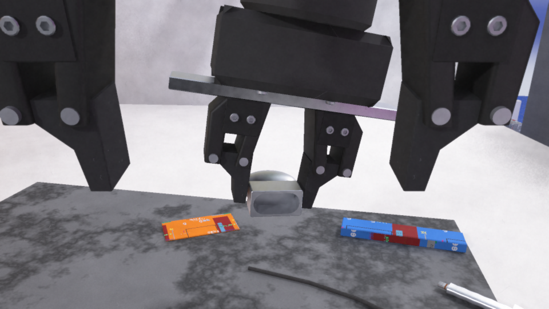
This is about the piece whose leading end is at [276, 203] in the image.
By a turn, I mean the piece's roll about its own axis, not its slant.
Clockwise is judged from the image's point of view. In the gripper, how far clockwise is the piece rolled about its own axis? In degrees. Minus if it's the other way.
-7
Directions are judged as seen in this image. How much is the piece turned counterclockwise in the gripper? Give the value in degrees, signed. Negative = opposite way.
7
